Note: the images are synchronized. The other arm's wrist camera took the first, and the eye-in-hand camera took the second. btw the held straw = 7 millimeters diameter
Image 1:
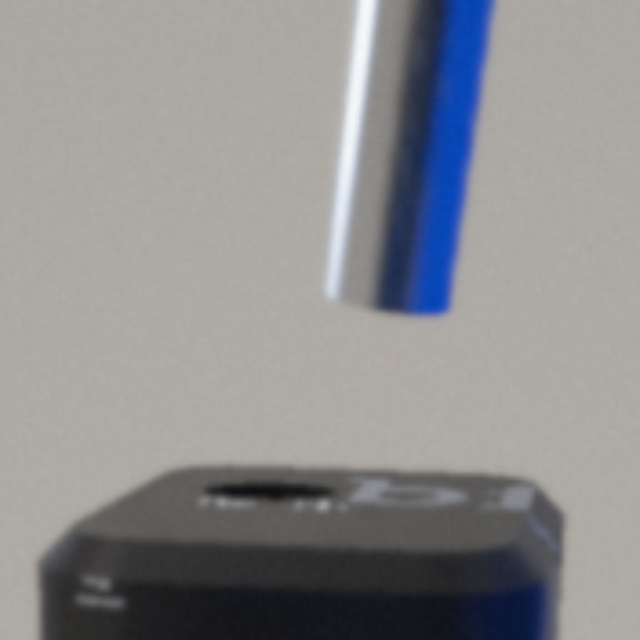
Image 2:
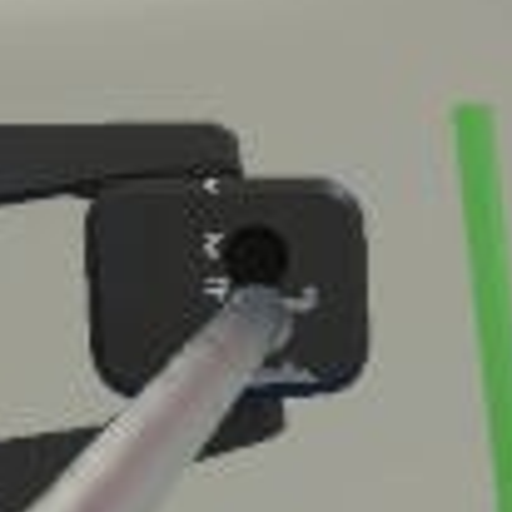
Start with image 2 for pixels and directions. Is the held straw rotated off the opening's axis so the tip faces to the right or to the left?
right
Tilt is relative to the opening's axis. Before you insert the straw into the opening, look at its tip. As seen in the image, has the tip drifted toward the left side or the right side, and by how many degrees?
The right side, 8 degrees
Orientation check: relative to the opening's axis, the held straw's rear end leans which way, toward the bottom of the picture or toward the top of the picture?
down
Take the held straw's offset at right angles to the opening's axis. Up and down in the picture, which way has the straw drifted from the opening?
Down
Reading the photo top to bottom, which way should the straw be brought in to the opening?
Toward the top
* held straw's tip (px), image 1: (389, 300)
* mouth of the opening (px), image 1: (270, 491)
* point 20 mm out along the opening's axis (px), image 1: (271, 121)
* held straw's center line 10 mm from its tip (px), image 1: (414, 110)
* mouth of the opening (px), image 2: (256, 257)
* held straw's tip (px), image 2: (256, 315)
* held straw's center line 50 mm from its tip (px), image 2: (190, 396)
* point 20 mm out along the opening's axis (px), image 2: (259, 254)
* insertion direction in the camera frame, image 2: [-0.13, -0.17, 0.98]
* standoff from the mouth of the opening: 11 mm
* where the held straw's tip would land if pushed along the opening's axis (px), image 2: (255, 314)
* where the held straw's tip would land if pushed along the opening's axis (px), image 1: (385, 496)
